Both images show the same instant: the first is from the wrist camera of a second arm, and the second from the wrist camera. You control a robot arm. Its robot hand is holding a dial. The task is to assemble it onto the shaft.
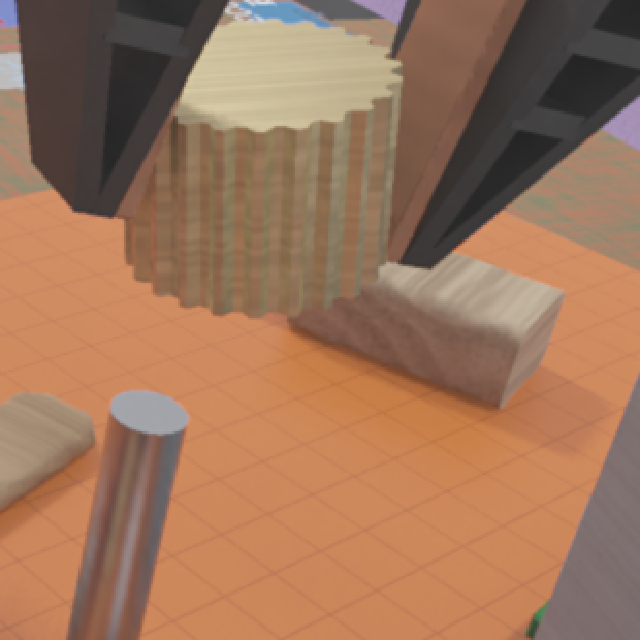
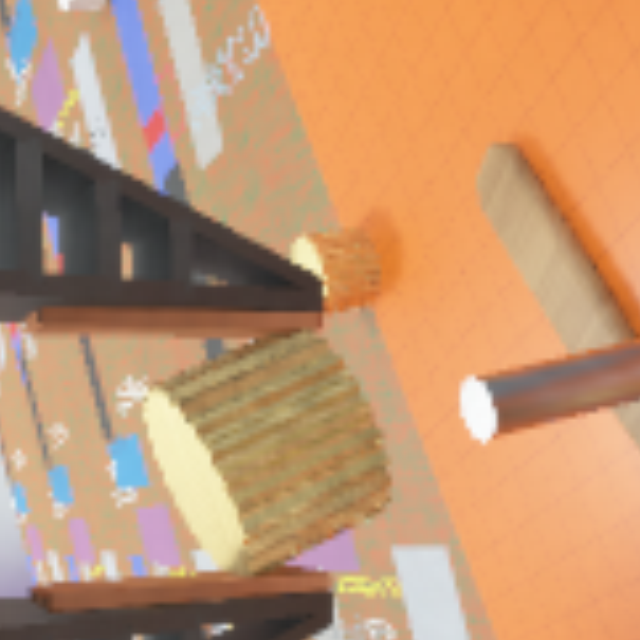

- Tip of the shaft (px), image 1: (149, 412)
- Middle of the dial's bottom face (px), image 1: (252, 249)
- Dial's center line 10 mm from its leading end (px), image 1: (256, 125)
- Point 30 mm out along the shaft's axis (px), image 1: (221, 61)
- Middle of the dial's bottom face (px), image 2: (333, 419)
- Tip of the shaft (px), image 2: (477, 409)
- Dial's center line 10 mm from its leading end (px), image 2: (236, 466)
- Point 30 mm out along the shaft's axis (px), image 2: (191, 479)
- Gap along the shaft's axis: 17 mm
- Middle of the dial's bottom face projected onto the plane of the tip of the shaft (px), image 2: (498, 380)
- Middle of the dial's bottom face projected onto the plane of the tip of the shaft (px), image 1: (207, 445)
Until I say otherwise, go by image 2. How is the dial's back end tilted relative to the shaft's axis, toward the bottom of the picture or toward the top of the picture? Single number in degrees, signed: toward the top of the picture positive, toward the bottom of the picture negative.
-12
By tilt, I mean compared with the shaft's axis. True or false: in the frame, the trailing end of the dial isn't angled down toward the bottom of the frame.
False
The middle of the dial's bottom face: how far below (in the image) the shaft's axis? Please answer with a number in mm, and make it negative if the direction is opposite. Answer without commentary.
-2
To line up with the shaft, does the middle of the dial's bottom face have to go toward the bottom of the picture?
Yes
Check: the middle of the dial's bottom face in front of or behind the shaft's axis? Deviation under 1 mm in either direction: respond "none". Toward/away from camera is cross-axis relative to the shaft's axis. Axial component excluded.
In front
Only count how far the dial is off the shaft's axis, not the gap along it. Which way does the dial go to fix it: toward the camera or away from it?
Away from the camera, 5 mm.
